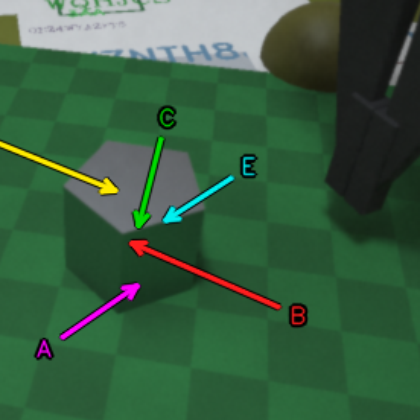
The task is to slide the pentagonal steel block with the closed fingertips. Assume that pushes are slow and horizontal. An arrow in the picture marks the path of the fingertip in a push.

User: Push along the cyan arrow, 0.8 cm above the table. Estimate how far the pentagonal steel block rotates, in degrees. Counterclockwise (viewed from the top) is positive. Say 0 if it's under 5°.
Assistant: 0

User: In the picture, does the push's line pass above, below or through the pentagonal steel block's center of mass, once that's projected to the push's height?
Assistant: Through it

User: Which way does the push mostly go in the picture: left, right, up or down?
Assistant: left
